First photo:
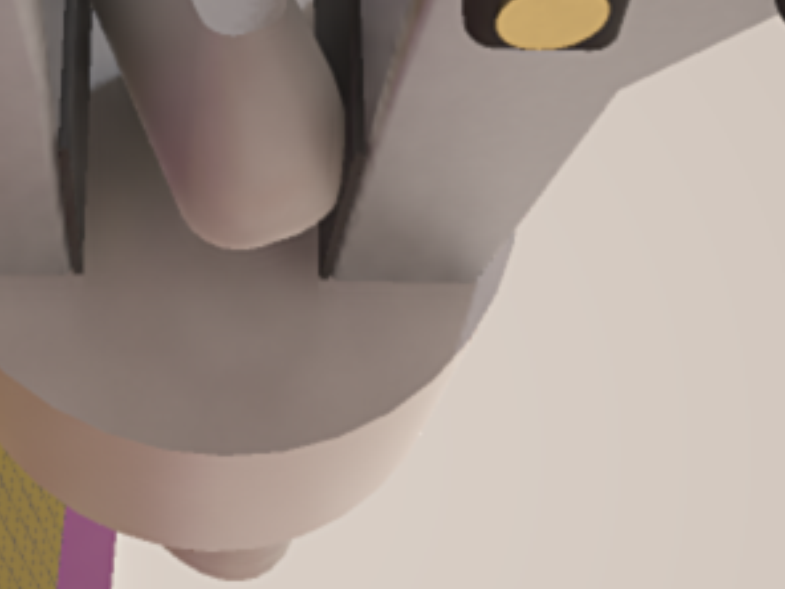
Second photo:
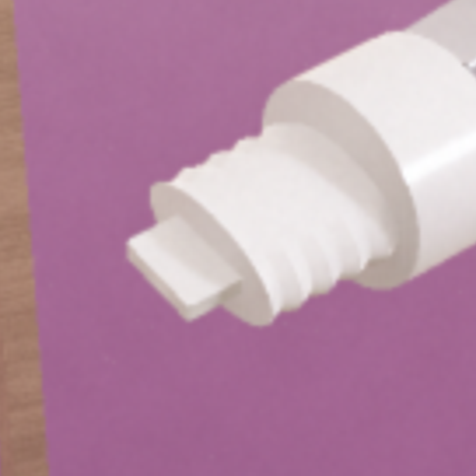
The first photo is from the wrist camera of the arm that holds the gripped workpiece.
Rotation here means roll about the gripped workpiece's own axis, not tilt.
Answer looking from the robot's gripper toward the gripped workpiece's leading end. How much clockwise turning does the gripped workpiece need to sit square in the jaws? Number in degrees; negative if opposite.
22
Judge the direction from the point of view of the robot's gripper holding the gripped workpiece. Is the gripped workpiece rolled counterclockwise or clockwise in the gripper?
counterclockwise
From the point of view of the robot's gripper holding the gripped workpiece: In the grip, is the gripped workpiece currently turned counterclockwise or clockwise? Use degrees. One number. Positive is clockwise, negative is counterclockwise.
-22
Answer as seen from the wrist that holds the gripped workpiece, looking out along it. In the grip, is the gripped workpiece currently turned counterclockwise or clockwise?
counterclockwise
